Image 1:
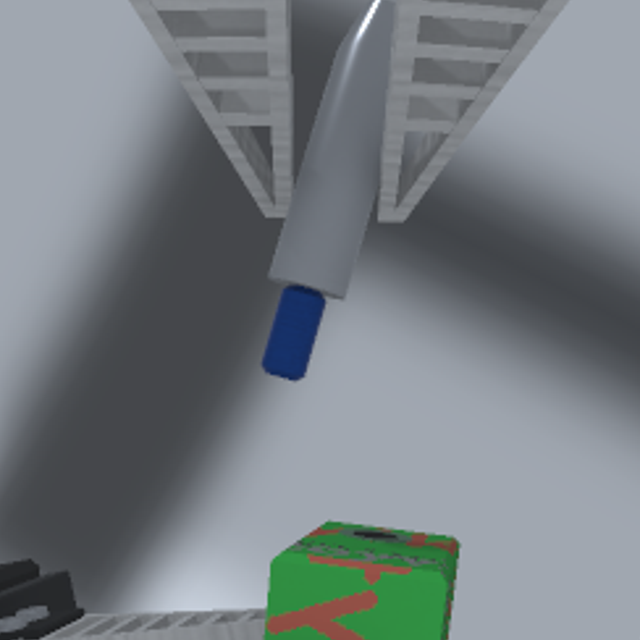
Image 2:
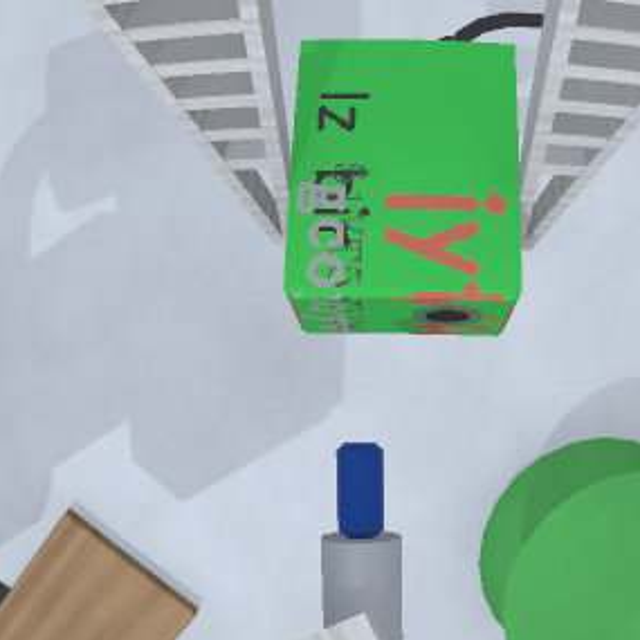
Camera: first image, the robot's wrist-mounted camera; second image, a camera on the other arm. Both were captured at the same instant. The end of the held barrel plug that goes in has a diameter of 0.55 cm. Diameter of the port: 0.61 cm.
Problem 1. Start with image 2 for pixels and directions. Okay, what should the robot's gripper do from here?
Tilt the held barrel plug's rear end 10° to the near side, pivoting on its tip. Move the held barrel plug 10.7 mm right and 12.1 mm to the far side. Then push it straight in.
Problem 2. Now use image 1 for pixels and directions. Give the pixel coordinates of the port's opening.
(375, 535)
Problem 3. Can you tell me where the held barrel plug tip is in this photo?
(280, 377)
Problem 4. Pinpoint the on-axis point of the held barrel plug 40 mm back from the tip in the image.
(373, 65)
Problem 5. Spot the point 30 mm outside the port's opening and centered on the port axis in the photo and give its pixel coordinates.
(400, 303)
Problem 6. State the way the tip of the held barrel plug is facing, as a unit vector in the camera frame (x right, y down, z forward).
[-0.28, 0.95, 0.13]
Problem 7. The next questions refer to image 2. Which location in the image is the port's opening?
(447, 316)
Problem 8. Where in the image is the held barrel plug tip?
(359, 442)
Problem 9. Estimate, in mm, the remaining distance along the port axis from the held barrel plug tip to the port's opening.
19.0 mm
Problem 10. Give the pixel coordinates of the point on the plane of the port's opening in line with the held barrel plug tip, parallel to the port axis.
(363, 286)
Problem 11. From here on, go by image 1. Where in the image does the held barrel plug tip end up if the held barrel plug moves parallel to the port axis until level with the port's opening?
(265, 535)
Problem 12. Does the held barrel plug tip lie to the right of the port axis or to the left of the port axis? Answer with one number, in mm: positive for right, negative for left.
-13.7
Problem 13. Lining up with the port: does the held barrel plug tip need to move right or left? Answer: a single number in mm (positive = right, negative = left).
13.7
